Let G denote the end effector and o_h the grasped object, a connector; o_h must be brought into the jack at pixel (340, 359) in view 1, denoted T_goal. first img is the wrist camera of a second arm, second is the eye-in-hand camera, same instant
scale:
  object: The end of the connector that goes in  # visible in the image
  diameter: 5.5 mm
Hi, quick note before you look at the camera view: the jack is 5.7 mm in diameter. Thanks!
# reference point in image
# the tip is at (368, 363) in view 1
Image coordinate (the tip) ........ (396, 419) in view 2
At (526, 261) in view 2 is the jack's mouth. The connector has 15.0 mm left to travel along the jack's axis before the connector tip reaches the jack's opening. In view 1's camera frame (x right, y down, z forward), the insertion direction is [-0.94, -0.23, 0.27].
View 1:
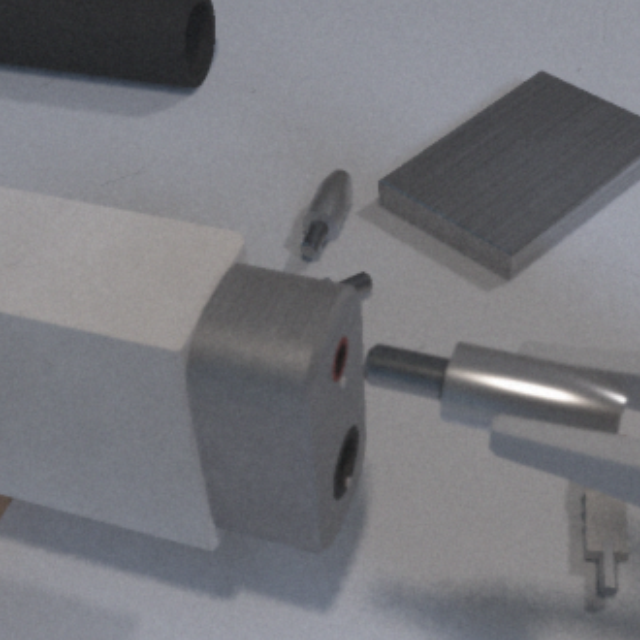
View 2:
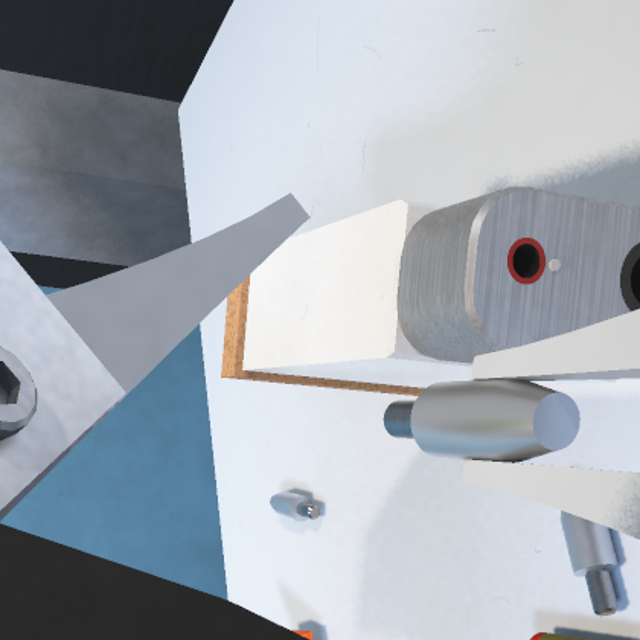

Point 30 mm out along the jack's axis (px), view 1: (518, 398)
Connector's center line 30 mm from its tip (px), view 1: (602, 414)
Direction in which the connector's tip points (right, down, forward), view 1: [-0.94, -0.23, 0.26]
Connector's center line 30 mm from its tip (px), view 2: (542, 421)
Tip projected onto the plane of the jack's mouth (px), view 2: (343, 418)
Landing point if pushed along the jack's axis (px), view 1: (259, 339)
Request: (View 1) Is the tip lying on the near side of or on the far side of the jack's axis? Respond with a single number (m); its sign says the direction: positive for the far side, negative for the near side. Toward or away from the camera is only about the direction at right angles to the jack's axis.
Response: -0.0430
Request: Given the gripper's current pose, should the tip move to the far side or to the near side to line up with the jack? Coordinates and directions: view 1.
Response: Far side
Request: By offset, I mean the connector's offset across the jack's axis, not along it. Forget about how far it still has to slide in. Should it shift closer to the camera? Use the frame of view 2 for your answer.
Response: No
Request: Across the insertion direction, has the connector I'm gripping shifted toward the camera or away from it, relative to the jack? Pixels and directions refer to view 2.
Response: It has shifted toward the camera.
